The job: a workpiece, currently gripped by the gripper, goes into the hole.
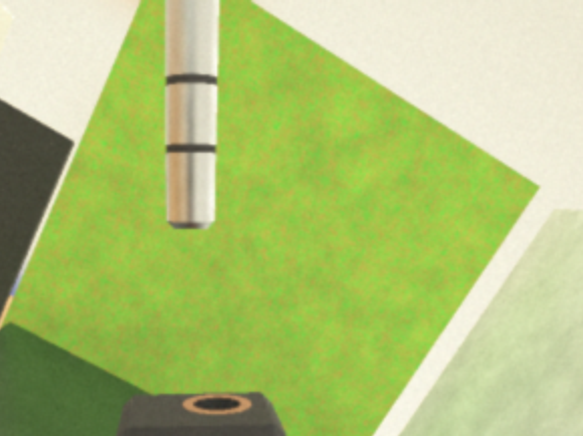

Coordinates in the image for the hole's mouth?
(217, 404)
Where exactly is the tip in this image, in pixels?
(190, 228)
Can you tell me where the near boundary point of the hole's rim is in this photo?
(217, 411)
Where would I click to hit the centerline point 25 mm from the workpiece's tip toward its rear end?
(192, 5)
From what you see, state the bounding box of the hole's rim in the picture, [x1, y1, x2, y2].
[193, 397, 241, 411]
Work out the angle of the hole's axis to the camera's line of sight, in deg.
74°
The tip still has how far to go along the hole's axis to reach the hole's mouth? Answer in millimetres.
24 mm
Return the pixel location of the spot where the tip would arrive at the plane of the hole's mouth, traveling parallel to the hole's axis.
(192, 399)
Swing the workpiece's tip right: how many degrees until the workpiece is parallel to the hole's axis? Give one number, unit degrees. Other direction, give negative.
1
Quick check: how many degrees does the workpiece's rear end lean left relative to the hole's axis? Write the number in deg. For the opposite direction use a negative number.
-1
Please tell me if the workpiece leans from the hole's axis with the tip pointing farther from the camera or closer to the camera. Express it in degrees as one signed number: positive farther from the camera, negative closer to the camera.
0
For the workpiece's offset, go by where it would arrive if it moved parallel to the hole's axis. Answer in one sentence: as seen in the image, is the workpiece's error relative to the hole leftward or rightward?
Its error is leftward.
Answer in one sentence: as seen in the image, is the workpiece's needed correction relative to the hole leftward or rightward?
Its needed correction is rightward.
